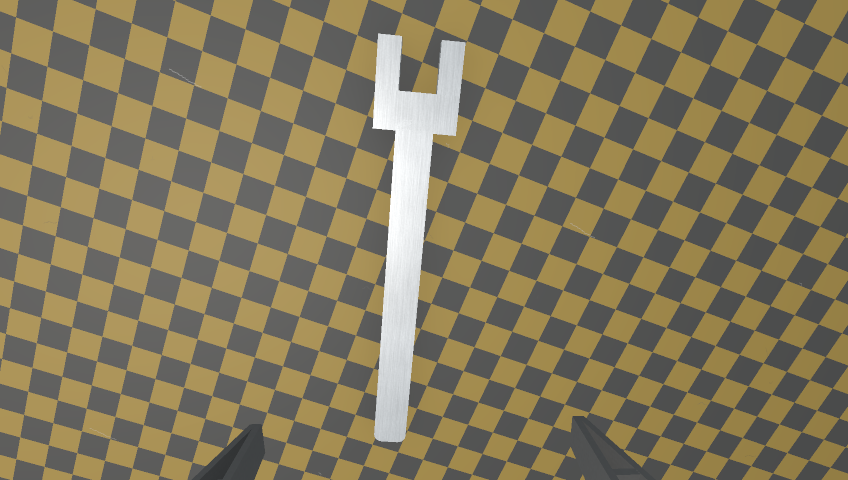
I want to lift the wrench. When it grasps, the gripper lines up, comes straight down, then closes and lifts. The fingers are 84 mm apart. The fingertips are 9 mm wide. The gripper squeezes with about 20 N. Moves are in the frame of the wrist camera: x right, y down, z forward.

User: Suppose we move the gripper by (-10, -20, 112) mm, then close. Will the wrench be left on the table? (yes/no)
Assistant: no

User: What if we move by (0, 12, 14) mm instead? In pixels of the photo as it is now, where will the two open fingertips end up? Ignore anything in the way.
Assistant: (279, 456) and (556, 449)

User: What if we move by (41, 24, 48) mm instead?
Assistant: (417, 443) and (636, 438)

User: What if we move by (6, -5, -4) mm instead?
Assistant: (280, 424) and (598, 416)

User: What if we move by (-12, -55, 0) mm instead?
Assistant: (218, 236) and (526, 231)

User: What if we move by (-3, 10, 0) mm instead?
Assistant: (250, 475) and (558, 467)

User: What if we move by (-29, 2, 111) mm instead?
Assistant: (284, 346) and (445, 342)

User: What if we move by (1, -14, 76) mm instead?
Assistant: (328, 329) and (517, 325)

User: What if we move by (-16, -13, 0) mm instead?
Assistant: (205, 389) and (514, 382)
